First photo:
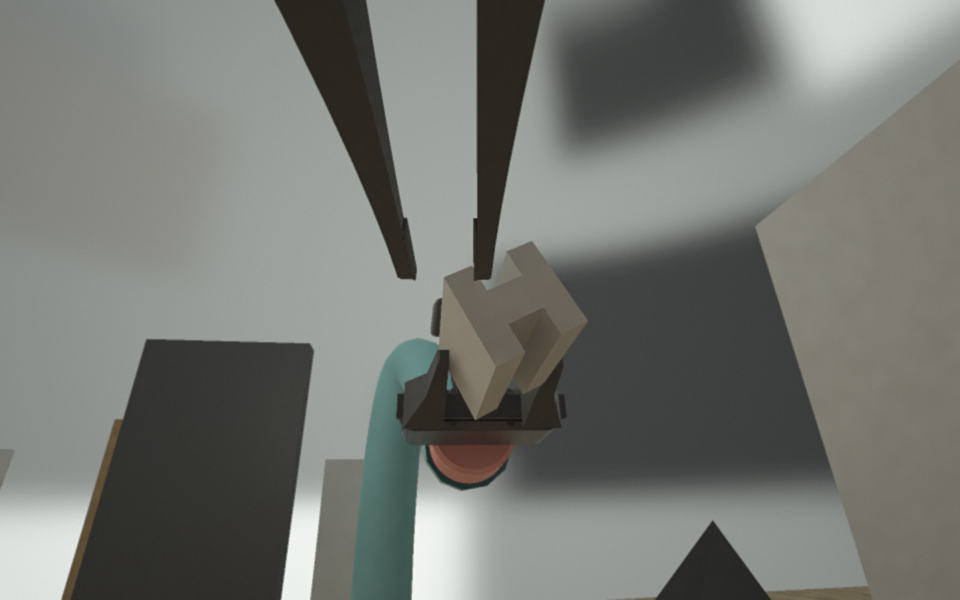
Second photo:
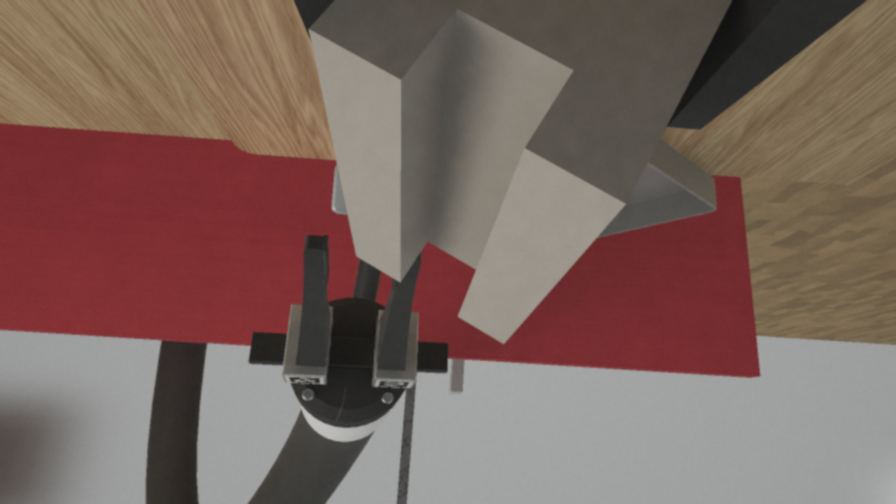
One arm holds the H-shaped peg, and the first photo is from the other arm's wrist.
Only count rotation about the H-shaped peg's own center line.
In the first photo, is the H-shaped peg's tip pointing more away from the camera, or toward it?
toward

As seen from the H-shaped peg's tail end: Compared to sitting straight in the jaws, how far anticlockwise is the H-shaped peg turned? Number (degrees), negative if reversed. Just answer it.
-27.3
